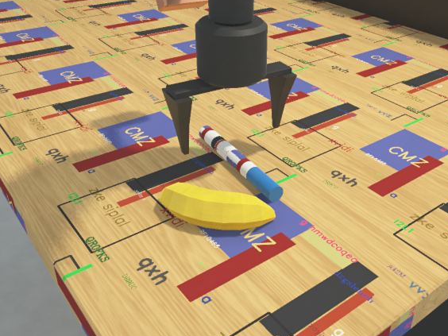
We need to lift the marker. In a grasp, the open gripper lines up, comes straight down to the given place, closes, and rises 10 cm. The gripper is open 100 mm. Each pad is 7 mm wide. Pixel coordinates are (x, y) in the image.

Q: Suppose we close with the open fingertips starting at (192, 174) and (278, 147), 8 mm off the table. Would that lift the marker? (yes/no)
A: yes
